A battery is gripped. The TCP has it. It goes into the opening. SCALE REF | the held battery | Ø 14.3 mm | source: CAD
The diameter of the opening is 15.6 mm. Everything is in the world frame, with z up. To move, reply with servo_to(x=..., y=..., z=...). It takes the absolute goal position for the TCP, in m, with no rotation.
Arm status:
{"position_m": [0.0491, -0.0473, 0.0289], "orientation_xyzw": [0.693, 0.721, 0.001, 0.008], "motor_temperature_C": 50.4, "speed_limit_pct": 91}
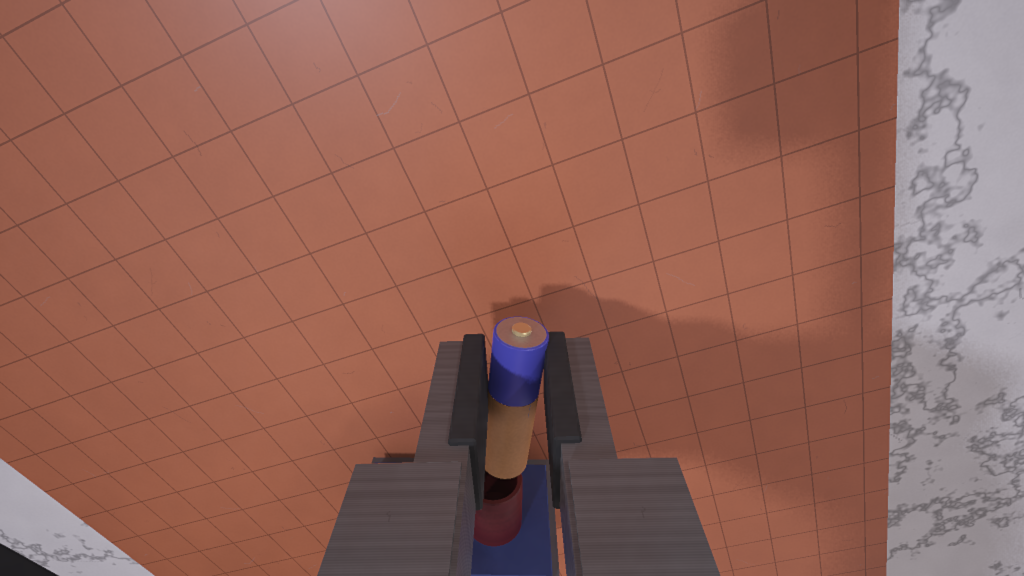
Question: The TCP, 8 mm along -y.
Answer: servo_to(x=0.0491, y=-0.0553, z=0.0289)
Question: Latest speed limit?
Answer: 91%
